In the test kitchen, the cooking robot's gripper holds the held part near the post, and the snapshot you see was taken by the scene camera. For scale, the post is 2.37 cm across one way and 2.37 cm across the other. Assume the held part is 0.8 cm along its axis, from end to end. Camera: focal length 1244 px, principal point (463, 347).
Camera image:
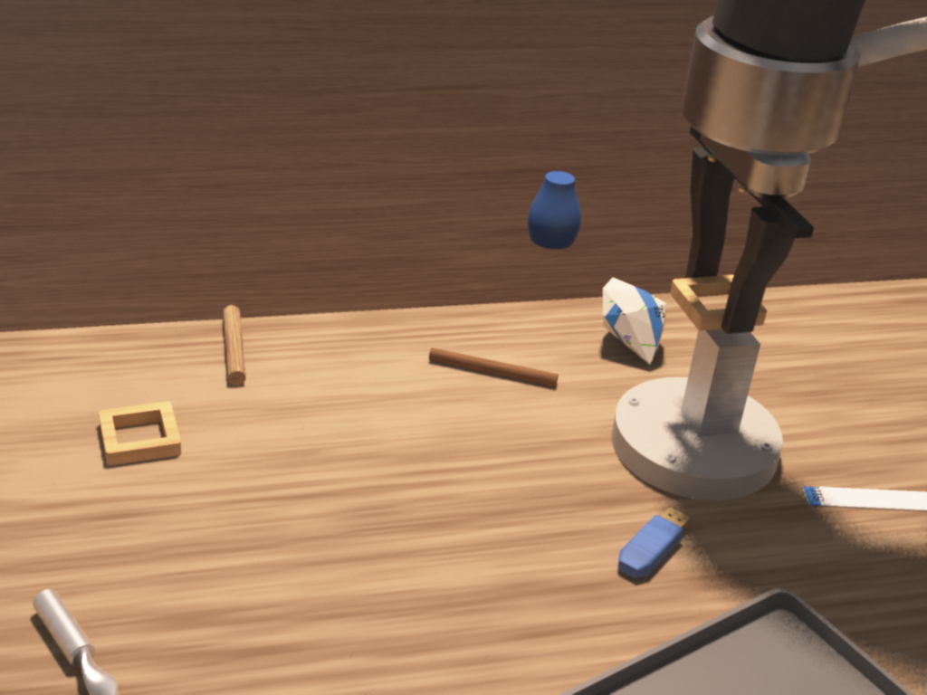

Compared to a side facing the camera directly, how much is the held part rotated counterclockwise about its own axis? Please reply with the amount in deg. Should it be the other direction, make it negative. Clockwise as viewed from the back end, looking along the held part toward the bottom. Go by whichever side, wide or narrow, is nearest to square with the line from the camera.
31.6
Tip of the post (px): (730, 333)
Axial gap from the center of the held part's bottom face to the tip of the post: 12.0 mm
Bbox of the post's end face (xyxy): [699, 319, 760, 348]
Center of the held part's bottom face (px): (716, 309)
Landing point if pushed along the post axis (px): (711, 328)
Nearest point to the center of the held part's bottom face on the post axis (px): (734, 314)
